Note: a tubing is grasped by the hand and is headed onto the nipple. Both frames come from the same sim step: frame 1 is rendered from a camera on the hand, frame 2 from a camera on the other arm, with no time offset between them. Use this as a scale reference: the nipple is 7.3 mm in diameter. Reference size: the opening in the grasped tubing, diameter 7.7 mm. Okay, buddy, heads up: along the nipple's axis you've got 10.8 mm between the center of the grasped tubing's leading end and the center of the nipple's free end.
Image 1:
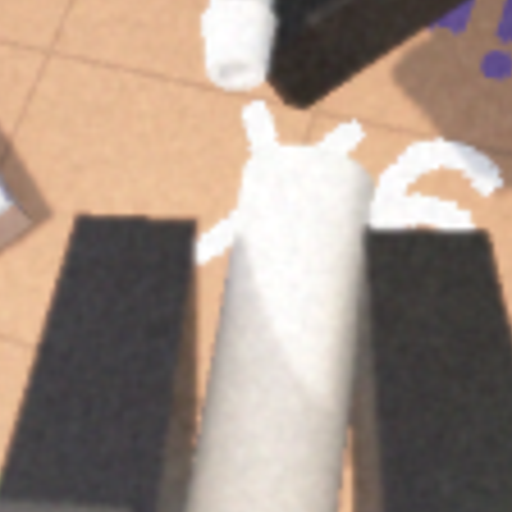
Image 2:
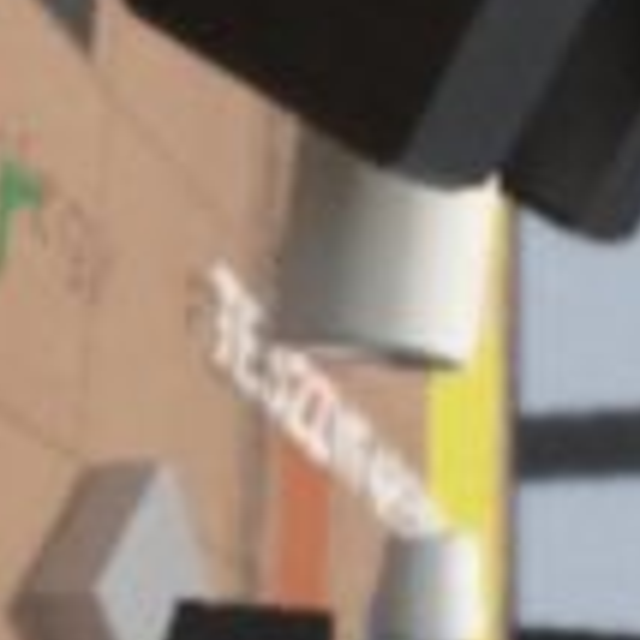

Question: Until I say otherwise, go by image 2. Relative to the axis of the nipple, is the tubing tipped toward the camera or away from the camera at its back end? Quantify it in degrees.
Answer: Away, 5 degrees

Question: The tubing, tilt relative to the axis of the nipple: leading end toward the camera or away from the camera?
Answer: Toward

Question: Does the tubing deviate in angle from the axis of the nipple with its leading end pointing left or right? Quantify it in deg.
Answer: Left, 4 degrees

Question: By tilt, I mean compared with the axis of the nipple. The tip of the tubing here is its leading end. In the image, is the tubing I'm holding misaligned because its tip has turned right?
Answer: No

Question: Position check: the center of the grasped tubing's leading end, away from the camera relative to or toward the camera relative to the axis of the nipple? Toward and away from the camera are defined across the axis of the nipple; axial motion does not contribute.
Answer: Toward

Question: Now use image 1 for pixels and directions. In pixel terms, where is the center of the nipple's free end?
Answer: (236, 73)

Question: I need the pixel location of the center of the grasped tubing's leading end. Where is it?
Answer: (309, 179)

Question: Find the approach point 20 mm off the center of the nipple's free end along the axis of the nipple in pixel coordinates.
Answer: (225, 258)

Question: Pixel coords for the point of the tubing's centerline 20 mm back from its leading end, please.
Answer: (280, 379)

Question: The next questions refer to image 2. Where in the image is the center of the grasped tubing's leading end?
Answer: (368, 356)

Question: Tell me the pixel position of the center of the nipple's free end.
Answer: (431, 533)

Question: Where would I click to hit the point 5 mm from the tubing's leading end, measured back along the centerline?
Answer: (379, 274)

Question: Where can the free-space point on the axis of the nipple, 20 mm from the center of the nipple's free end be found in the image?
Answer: (454, 217)

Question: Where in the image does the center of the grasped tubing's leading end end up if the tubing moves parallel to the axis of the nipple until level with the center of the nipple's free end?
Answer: (356, 536)

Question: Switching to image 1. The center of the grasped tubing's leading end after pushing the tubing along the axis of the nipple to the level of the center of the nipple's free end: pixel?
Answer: (311, 84)
